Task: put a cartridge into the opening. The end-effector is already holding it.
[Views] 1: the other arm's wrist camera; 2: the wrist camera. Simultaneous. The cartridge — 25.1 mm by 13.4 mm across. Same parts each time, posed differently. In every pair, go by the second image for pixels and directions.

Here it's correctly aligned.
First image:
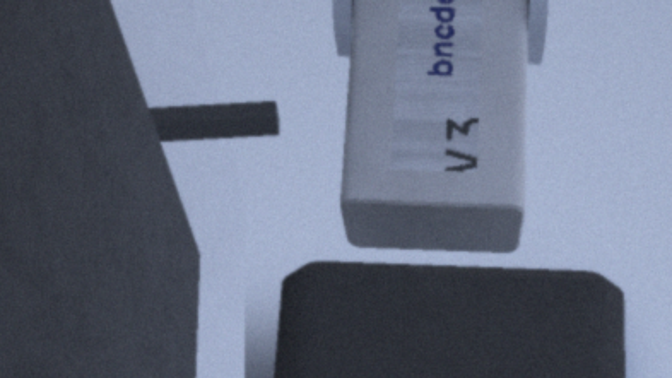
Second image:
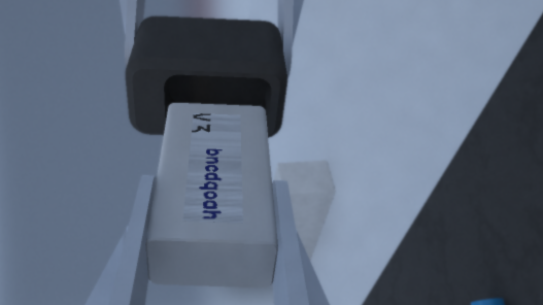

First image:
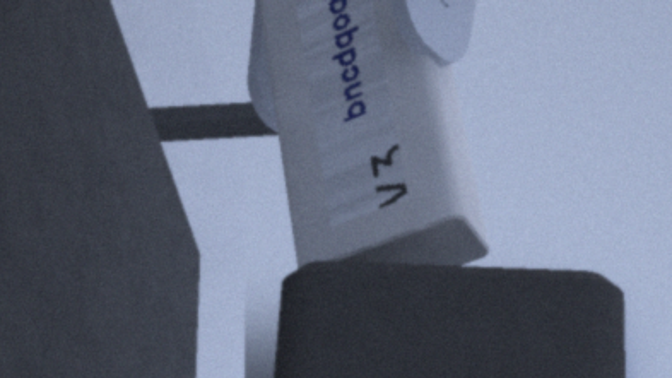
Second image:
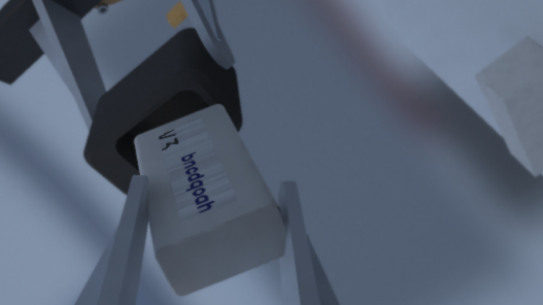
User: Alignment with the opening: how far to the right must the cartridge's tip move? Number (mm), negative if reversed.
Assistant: -4
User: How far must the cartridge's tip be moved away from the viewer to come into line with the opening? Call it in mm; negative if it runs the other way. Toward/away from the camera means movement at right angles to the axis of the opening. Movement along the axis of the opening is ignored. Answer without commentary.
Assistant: 3
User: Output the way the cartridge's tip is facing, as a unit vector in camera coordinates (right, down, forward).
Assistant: [-0.22, -0.53, 0.82]
